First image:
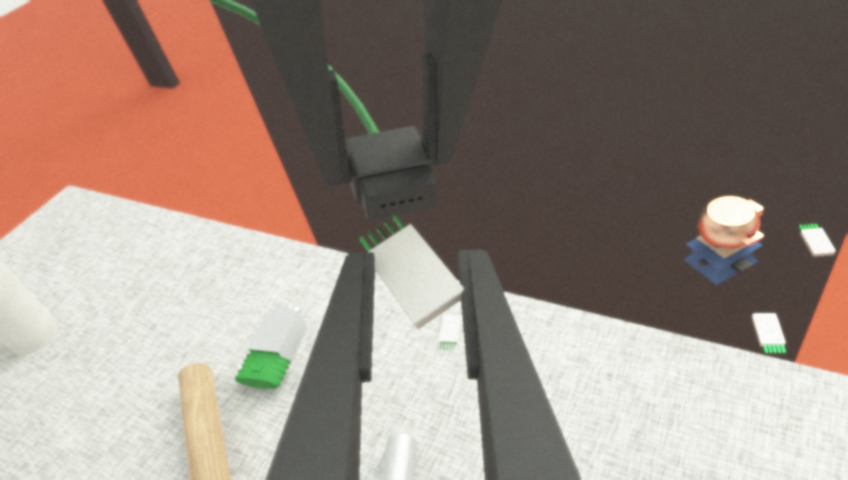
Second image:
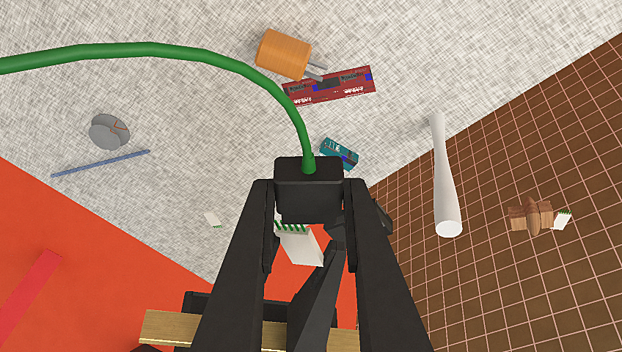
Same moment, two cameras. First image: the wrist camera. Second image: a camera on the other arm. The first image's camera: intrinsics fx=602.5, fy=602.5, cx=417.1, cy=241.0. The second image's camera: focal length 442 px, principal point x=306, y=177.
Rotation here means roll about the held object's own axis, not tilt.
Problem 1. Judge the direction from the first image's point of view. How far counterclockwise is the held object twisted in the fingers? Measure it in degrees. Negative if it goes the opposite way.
15
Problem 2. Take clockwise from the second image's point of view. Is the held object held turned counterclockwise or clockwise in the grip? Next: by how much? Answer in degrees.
15 deg clockwise
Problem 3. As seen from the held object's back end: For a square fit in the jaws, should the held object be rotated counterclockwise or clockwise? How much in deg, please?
15 deg clockwise
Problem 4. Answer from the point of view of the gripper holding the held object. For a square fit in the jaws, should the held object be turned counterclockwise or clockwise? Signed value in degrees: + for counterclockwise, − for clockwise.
-15
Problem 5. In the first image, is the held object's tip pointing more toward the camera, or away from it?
away
